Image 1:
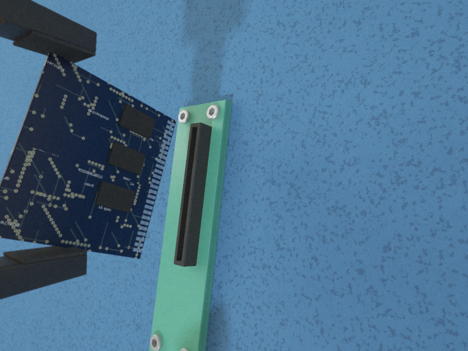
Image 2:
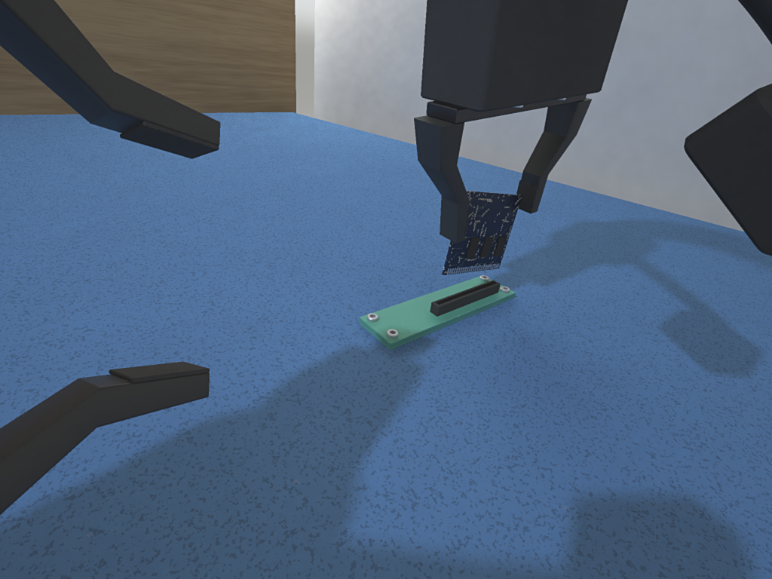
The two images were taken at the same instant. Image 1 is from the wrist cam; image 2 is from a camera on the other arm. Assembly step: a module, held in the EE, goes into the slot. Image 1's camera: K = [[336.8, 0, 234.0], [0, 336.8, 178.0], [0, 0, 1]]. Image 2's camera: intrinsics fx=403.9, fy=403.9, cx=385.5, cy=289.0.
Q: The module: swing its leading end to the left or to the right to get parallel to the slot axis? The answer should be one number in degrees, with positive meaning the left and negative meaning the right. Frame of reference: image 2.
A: -3
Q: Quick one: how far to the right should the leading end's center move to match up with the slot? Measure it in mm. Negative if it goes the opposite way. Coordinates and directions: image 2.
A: 0.3
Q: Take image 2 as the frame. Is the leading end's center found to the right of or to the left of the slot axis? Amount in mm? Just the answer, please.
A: 0.3 mm left
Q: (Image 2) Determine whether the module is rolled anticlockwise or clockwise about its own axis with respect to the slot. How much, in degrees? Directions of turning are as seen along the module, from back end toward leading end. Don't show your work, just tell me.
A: 1 degree clockwise
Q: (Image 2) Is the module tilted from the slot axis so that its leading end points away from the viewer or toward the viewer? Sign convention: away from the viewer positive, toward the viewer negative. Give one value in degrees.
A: -8
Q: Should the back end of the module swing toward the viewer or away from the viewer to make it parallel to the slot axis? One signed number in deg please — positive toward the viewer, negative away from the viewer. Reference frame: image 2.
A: 8
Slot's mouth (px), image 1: [187, 192]
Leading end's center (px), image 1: [158, 186]
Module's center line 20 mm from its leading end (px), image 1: [111, 170]
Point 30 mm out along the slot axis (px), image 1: [124, 182]
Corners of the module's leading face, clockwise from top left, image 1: [173, 123], [176, 122], [140, 256], [138, 256]
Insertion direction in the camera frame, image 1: [0.62, 0.15, 0.77]
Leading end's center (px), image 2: [472, 271]
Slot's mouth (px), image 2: [468, 292]
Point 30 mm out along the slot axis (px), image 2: [477, 249]
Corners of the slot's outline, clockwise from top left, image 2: [435, 302], [493, 281], [497, 283], [438, 304]
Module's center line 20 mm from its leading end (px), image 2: [481, 241]
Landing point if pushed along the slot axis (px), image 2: [467, 291]
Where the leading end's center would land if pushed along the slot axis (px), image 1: [186, 191]
